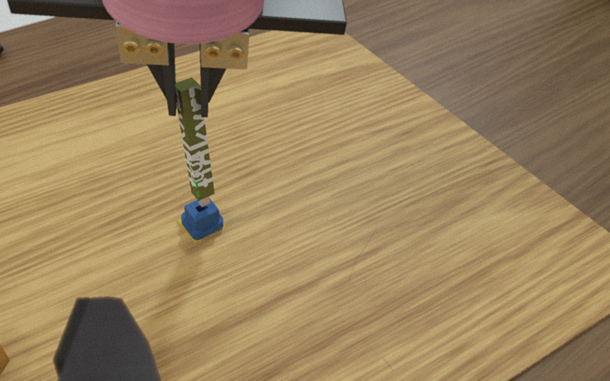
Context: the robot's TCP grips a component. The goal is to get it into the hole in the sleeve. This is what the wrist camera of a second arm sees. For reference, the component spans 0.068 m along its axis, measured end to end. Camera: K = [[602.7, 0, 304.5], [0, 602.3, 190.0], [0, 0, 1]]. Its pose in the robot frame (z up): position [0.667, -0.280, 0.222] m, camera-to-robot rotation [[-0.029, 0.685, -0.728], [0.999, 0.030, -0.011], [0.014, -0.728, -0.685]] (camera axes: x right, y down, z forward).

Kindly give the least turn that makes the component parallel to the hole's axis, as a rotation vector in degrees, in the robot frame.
[-5, 6, 0]
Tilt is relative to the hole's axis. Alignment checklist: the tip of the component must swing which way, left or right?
left
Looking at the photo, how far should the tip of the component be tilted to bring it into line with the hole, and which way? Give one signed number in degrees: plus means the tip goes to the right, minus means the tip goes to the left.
-4°
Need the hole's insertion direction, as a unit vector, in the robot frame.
[-0.10, -0.08, -0.99]
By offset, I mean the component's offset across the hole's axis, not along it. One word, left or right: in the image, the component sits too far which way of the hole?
right
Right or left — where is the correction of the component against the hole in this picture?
Left
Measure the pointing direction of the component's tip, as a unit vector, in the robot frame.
[0.01, 0.01, -1.00]
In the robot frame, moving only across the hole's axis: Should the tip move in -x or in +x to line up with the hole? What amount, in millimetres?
0.2 mm +x
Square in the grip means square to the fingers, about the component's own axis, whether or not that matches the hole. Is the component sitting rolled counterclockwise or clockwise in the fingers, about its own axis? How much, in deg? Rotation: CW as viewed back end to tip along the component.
Can't tell exactly from this view: somewhere between 7° counterclockwise and 39° counterclockwise. A closer look or another angle would help.
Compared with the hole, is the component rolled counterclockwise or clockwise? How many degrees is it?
Can't tell exactly from this view: somewhere between 18° clockwise and 14° counterclockwise. A closer look or another angle would help.
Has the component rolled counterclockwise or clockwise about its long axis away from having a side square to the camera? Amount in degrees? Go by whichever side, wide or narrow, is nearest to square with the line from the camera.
Hard to tell from this view: probably between 15° counterclockwise and 48° counterclockwise. A closer look or another angle would help.
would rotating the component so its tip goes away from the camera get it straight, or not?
yes
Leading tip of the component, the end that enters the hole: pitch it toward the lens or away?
Away
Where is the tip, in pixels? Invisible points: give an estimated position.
[204, 203]
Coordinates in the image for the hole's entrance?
[201, 207]
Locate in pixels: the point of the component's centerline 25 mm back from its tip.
[198, 164]
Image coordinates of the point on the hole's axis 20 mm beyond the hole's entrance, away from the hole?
[199, 180]
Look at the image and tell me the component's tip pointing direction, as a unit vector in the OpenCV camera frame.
[0.00, 0.74, 0.68]
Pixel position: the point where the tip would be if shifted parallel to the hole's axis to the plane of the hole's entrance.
[204, 207]
